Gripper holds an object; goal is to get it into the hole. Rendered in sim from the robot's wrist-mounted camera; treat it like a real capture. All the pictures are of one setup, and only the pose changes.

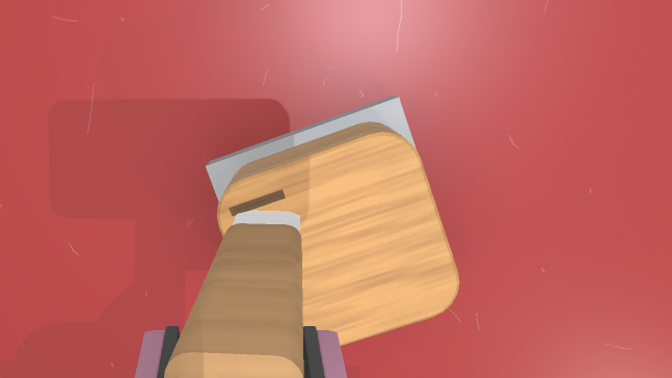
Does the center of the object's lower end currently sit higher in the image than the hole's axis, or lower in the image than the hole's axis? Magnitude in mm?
higher, 1.9 mm
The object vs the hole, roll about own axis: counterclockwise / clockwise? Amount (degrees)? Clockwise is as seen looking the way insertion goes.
clockwise, 21°
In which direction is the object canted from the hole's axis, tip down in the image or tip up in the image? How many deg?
0°
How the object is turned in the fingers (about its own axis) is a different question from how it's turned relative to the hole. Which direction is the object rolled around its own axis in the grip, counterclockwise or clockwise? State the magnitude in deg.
0°
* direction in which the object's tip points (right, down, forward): [0.08, -0.18, 0.98]

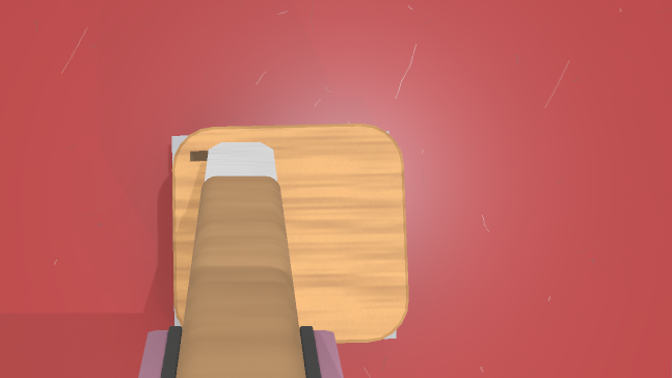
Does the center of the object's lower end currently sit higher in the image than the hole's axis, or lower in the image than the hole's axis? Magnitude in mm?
higher, 2.2 mm
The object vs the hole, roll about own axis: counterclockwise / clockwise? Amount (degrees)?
clockwise, 1°
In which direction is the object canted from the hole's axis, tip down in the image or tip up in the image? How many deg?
up, 27°
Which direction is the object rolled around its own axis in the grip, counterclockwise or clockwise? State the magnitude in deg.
0°
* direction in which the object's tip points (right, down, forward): [0.00, -0.39, 0.92]

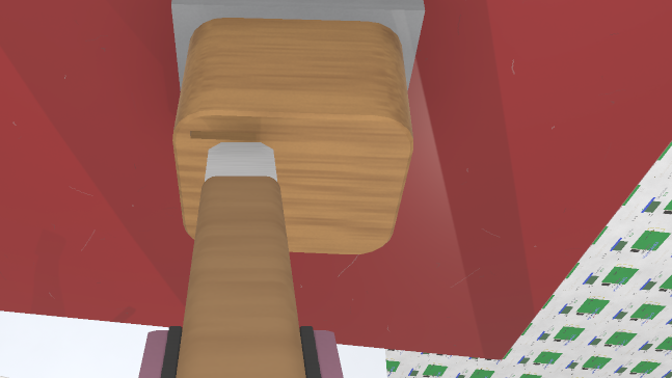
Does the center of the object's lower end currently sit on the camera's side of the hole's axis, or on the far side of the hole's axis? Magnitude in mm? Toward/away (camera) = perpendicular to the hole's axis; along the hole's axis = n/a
far side, 1.7 mm
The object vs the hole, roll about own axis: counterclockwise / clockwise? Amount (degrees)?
0°
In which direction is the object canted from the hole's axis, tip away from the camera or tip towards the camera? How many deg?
away, 27°
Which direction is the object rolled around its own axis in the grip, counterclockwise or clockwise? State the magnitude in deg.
0°
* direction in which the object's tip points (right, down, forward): [0.00, -0.39, 0.92]

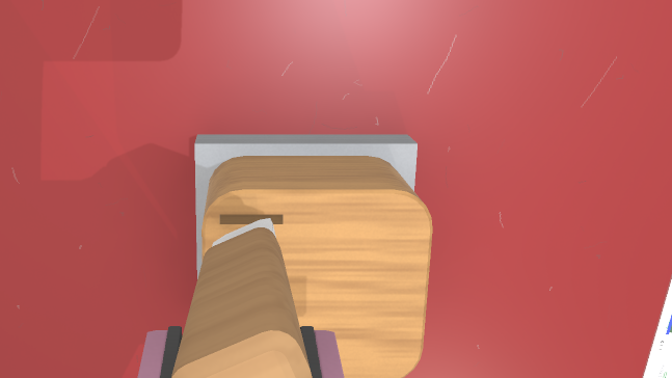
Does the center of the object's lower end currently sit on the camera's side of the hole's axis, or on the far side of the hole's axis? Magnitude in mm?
far side, 2.4 mm
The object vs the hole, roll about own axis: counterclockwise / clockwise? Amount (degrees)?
counterclockwise, 24°
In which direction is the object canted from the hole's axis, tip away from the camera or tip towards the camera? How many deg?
away, 9°
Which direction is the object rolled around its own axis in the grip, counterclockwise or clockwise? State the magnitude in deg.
counterclockwise, 24°
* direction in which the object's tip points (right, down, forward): [0.01, -0.13, 0.99]

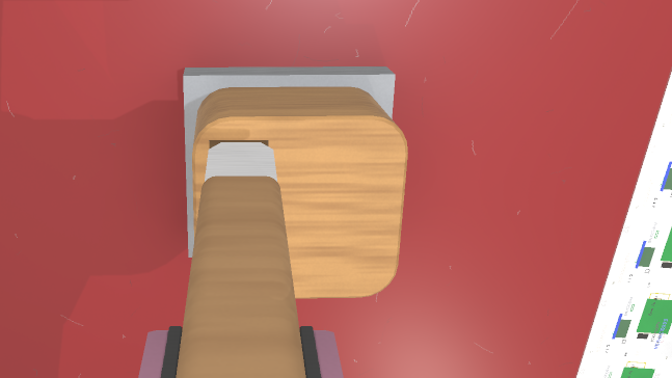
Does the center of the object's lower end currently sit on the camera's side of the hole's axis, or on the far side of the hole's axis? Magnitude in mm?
camera's side, 6.5 mm
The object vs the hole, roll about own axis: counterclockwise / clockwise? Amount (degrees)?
0°
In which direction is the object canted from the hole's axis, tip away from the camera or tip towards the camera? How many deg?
towards, 2°
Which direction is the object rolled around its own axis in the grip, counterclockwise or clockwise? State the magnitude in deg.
0°
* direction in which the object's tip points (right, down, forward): [0.00, -0.39, 0.92]
